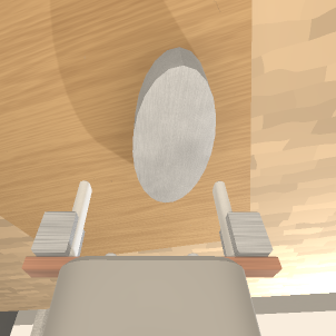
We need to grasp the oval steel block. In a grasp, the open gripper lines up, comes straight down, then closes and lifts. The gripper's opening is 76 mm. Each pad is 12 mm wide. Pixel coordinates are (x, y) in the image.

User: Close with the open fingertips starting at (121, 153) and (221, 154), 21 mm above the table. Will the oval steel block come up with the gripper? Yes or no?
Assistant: Yes
